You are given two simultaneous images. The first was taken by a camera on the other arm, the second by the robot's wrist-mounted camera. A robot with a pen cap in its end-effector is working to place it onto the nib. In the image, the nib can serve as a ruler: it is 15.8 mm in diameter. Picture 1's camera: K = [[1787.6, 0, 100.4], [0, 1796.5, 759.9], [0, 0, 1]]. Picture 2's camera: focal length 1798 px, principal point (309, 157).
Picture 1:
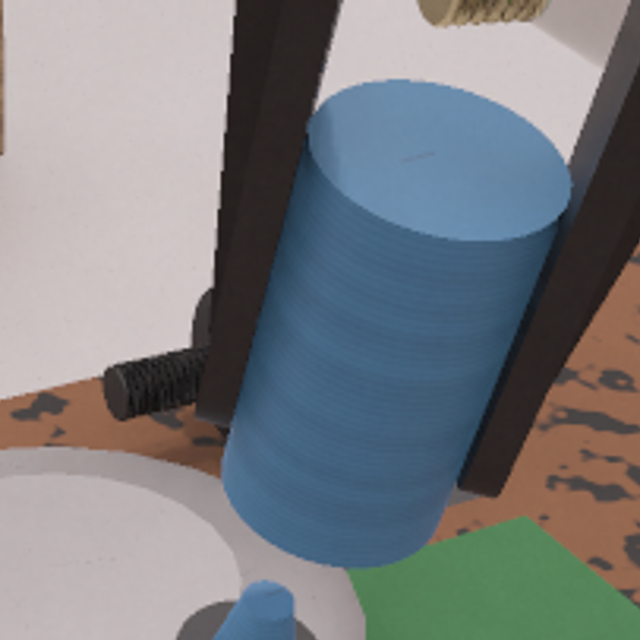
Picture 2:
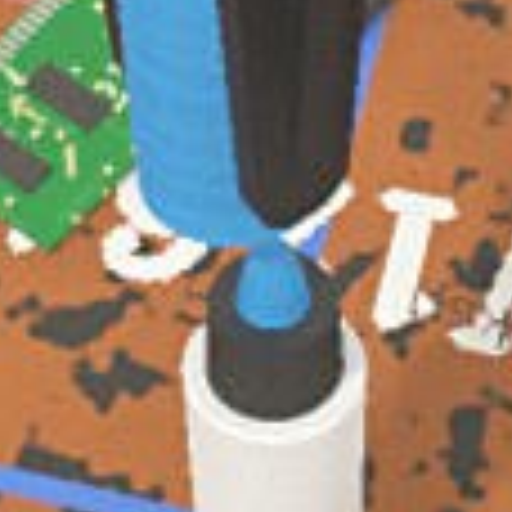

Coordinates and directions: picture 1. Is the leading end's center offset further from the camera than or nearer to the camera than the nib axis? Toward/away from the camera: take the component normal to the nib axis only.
Further
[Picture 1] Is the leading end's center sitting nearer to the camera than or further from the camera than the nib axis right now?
Further
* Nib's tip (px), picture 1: (269, 600)
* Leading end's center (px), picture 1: (331, 488)
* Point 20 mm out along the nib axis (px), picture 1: (322, 429)
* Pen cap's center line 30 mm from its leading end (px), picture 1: (432, 180)
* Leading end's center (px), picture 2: (233, 175)
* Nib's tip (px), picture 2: (271, 253)
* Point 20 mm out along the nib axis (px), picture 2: (268, 119)
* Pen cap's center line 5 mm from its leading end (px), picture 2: (231, 141)
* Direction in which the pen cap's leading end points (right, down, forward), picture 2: [0.00, 0.68, 0.74]
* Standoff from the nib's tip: 11.8 mm
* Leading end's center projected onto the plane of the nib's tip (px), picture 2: (236, 251)
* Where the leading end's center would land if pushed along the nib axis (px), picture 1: (299, 584)
